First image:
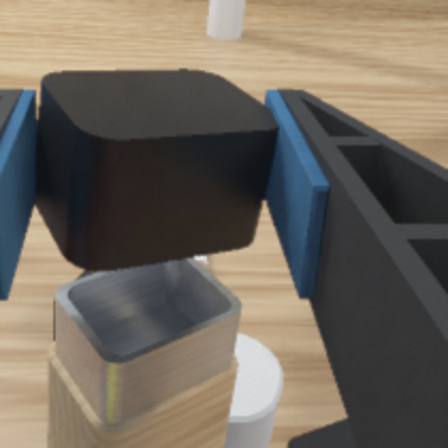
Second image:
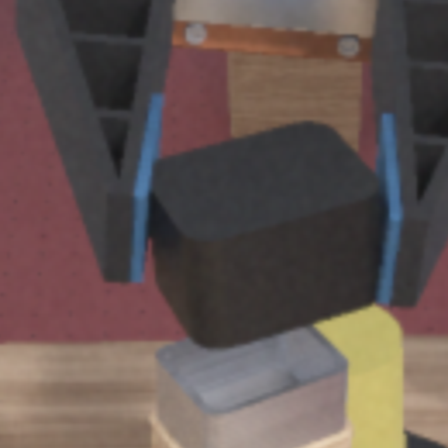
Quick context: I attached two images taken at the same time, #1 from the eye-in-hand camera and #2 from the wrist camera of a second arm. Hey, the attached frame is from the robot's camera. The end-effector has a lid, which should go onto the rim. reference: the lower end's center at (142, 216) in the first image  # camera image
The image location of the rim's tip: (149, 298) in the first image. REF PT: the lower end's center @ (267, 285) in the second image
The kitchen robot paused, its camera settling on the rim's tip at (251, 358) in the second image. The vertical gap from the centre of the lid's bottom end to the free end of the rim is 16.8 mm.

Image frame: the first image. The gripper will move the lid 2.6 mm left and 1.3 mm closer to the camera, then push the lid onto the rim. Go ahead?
No. That move goes the wrong way. Tilt the lid's tail end 4° left and 2° closer to the camera, pivoting on its lower end. Twist it 8° counterclockwise, as seen from its tail end. Move the lid 2.6 mm right and 1.3 mm closer to the camera. Then slide it straight on.
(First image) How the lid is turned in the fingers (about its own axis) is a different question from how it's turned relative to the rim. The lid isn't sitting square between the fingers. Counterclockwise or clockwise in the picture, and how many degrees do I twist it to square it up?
Clockwise, 24°
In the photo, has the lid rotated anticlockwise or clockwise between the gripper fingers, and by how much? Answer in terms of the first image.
It has rotated 24° anticlockwise between the fingers.
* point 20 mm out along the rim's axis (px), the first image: (158, 205)
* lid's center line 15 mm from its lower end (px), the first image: (154, 138)
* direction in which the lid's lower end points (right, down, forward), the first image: [-0.14, 0.91, 0.40]
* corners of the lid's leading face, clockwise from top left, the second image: (146, 270), (326, 220), (393, 302), (200, 359)
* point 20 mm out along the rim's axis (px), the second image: (253, 265)
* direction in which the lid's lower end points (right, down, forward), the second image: [0.08, 0.85, 0.53]
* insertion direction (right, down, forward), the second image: [0.01, 0.86, 0.50]
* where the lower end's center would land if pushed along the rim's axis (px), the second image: (265, 364)
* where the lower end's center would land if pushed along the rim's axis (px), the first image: (135, 292)
